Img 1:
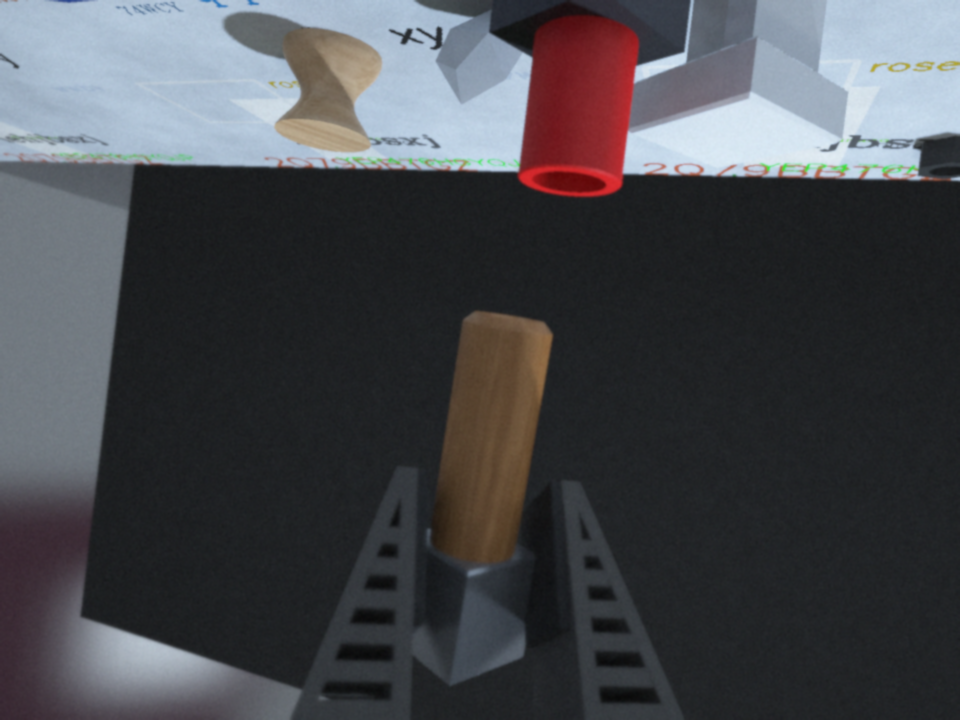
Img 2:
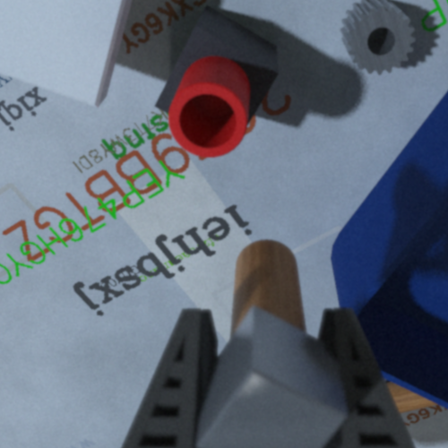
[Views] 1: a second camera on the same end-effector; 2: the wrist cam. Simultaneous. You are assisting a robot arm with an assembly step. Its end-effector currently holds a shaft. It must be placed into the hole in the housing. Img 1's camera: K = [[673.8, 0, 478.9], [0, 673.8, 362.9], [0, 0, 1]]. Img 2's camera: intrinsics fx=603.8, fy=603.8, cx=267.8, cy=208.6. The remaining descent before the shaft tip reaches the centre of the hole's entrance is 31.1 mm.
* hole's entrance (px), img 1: [569, 182]
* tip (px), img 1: [509, 317]
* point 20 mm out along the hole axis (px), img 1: [557, 278]
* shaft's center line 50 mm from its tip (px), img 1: [462, 601]
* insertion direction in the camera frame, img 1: [0.12, -0.99, 0.00]
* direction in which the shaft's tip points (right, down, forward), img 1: [0.16, -0.98, -0.12]
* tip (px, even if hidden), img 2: [266, 264]
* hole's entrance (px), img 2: [207, 121]
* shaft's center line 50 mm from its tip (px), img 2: [270, 397]
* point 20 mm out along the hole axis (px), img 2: [200, 149]
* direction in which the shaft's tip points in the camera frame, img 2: [-0.02, -0.35, 0.94]
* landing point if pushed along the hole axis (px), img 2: [266, 205]
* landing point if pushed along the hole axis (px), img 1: [532, 129]

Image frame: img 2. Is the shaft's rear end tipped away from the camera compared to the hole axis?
no

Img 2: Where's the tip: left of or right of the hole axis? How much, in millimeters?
right, 18.4 mm

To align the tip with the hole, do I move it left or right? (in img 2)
left

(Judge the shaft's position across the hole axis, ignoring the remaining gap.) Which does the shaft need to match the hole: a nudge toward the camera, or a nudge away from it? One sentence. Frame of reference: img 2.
It needs a nudge toward the camera.

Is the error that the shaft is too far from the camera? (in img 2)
Yes

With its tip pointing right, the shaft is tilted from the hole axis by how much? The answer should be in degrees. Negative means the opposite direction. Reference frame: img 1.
+2.6

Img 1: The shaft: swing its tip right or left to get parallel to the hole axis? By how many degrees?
left, 2.6 degrees

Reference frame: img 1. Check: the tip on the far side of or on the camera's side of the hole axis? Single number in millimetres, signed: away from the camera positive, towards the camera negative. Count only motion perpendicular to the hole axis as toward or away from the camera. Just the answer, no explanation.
-28.9

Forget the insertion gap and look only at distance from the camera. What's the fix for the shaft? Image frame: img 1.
Move it away from the camera.
